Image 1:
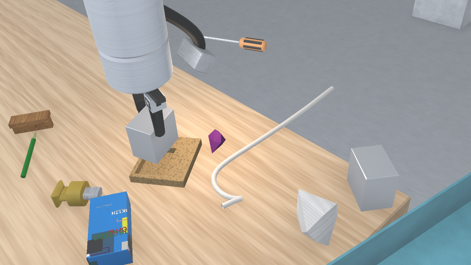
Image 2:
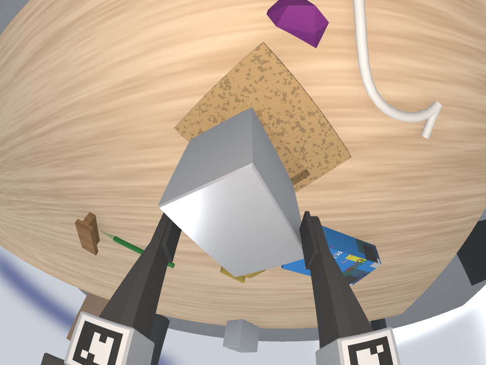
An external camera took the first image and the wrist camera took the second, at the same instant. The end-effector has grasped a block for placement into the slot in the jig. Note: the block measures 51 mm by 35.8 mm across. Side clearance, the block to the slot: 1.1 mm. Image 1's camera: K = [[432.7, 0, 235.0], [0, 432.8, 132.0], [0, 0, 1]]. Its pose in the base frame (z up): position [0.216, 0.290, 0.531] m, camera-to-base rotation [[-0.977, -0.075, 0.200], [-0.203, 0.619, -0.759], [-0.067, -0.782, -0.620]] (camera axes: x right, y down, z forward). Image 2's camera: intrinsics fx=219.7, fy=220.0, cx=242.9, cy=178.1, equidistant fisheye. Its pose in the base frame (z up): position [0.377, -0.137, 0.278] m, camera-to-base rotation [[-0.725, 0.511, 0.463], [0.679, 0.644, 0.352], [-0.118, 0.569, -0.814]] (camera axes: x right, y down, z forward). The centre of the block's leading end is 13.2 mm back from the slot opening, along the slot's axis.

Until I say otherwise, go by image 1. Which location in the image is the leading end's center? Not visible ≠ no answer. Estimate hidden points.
[156, 147]

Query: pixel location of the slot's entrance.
[156, 160]

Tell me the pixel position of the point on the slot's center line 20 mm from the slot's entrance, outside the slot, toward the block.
[153, 148]

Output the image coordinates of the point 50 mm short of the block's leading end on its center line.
[149, 118]

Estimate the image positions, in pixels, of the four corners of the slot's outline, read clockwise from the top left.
[149, 145], [176, 148], [163, 176], [134, 173]

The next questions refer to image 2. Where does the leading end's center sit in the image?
[244, 162]

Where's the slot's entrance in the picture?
[260, 162]

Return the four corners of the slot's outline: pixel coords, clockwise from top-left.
[207, 150], [254, 110], [310, 174], [264, 203]

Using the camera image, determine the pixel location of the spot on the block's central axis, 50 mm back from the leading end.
[240, 235]

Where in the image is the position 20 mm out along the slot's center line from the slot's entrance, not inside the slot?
[258, 181]

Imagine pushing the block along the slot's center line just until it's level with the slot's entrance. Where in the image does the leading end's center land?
[247, 150]

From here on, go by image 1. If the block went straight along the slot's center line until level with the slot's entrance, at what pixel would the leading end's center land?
[158, 154]

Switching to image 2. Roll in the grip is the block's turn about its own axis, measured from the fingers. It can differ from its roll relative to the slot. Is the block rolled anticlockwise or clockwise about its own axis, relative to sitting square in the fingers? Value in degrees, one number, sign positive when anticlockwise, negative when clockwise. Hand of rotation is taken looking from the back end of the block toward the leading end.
31

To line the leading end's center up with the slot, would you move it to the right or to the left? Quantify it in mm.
Right, 8.7 mm

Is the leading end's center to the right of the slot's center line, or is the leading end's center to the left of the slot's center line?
Left

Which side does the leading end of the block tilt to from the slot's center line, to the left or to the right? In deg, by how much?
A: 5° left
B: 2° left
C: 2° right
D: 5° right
A

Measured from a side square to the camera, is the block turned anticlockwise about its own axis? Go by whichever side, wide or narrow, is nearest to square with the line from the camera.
Yes

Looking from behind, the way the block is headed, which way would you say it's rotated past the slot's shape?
Clockwise.

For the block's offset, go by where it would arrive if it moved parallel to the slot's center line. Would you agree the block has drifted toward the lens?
Yes

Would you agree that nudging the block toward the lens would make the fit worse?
Yes
